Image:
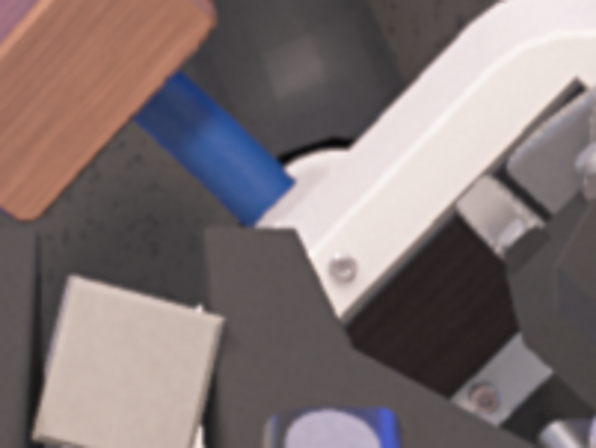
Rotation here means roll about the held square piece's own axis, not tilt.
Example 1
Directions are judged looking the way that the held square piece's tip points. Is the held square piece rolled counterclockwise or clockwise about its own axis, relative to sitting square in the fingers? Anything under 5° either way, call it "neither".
clockwise

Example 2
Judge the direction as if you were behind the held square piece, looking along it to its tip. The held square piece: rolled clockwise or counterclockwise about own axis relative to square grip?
clockwise
